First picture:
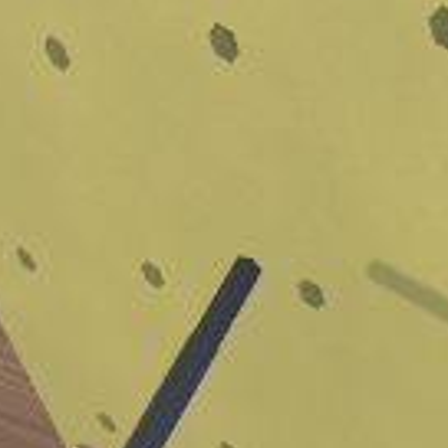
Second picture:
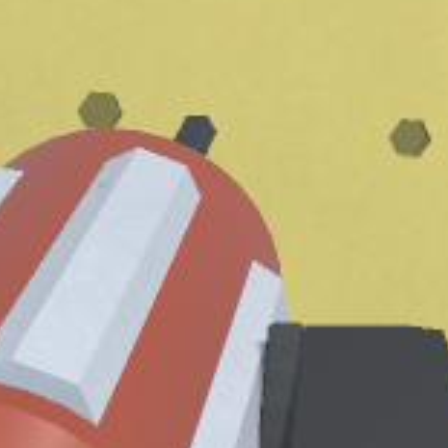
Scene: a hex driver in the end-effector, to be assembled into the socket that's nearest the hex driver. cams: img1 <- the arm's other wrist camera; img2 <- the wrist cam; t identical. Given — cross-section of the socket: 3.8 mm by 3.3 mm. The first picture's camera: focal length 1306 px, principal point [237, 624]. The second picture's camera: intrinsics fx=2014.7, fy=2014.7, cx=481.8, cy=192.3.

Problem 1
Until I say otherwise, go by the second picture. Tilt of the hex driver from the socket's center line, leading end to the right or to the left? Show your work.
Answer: Leading end at [197, 130]
50 mm back along its center line: [79, 362]
If it were straight, that would be at [306, 245]
The difference has a component of 225.8 px to the left
At about 17.61 px/mm, that's 225.8 / 17.61 = 12.8 mm
Its back end leans asin(12.8 / 50) = 15° that way, so its leading end points to the right
=> right

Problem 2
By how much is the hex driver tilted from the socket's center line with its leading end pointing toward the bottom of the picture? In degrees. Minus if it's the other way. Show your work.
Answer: Leading end at [197, 130]
50 mm back along its center line: [79, 362]
If it were straight, that would be at [306, 245]
The difference has a component of 111.7 px toward the bottom of the picture
At about 17.14 px/mm, that's 111.7 / 17.14 = 6.5 mm
Its back end leans asin(6.5 / 50) = 7° that way, so its leading end points toward the top of the picture
=> -7

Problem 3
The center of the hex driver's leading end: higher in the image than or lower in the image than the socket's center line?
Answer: lower
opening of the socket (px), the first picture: [311, 294]
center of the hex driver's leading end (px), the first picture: [248, 265]
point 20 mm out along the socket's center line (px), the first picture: [183, 405]
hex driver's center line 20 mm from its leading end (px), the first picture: [157, 423]
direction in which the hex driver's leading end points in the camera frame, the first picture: [0.43, -0.83, 0.35]
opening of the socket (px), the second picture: [100, 112]
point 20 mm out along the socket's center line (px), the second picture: [121, 145]
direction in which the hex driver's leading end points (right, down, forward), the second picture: [0.00, -0.29, 0.96]
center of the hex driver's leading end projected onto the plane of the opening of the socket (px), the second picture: [188, 120]
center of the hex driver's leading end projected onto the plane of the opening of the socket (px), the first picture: [290, 231]
